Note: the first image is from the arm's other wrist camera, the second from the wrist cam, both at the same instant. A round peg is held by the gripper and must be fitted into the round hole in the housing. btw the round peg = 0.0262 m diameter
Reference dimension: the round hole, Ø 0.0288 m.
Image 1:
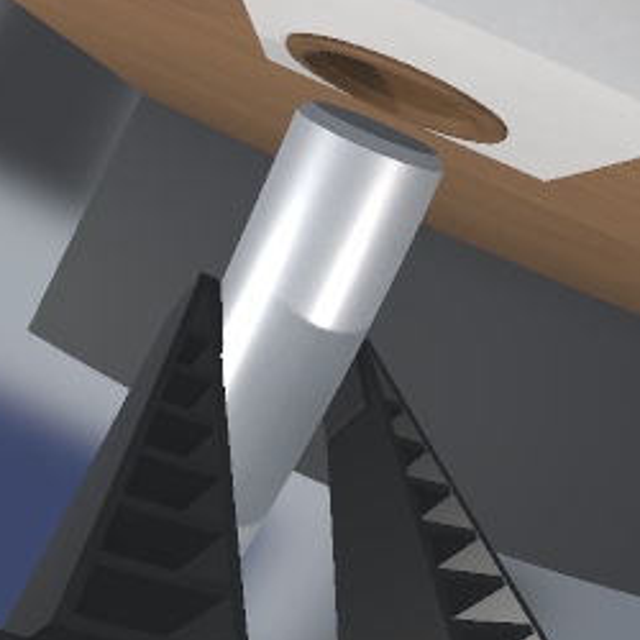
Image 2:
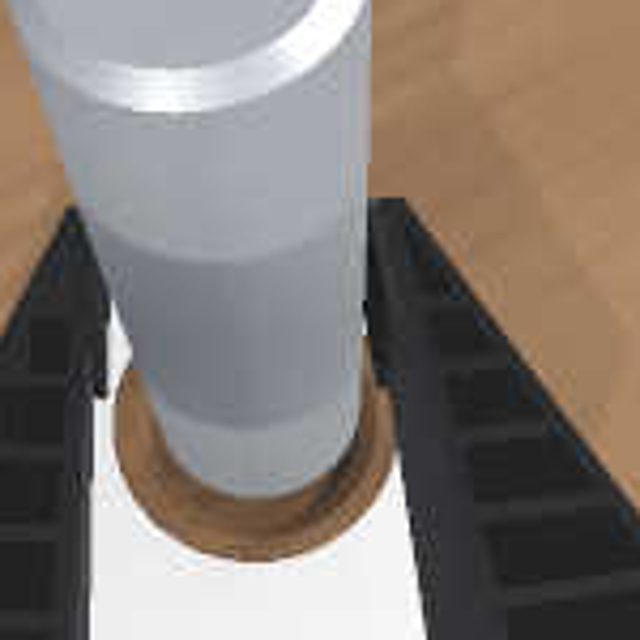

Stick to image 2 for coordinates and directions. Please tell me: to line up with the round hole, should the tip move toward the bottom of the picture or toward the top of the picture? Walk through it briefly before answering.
Tip at (259, 408), round hole at (257, 422)
Gap along the axis ≈ 5.8 mm
Pushed straight in, it lands at (256, 413)
Its miss has a component of 8.9 px toward the top of the picture
Scale that way ≈ 7.05 px/mm
Offset = 8.9 / 7.05 = 1.3 mm
=> down
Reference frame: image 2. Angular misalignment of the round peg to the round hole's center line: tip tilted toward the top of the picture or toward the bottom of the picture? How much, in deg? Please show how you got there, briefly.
Tip at (259, 408)
50 mm back along its center line: (233, 246)
If it were straight, that would be at (298, 344)
The difference has a component of 102.0 px toward the top of the picture
At about 9.8 px/mm, that's 102.0 / 9.8 = 10.4 mm
Its tail end leans asin(10.4 / 50) = 12° that way, so its tip points toward the bottom of the picture
=> down, 12°
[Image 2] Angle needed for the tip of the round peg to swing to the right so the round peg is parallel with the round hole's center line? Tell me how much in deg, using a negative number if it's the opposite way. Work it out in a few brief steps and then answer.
Tip at (259, 408)
50 mm back along its center line: (233, 246)
If it were straight, that would be at (298, 344)
The difference has a component of 61.4 px to the left
At about 10.23 px/mm, that's 61.4 / 10.23 = 6.0 mm
Its tail end leans asin(6.0 / 50) = 7° that way, so its tip points to the right
=> -7
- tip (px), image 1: (375, 127)
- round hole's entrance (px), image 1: (393, 95)
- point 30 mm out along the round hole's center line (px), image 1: (315, 264)
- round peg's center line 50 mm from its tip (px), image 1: (257, 382)
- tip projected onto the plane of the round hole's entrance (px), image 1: (390, 95)
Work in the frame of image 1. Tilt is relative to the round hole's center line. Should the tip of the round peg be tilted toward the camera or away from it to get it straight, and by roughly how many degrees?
Away from the camera, 14°
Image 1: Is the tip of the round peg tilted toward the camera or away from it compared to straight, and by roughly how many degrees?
Toward the camera, 14°
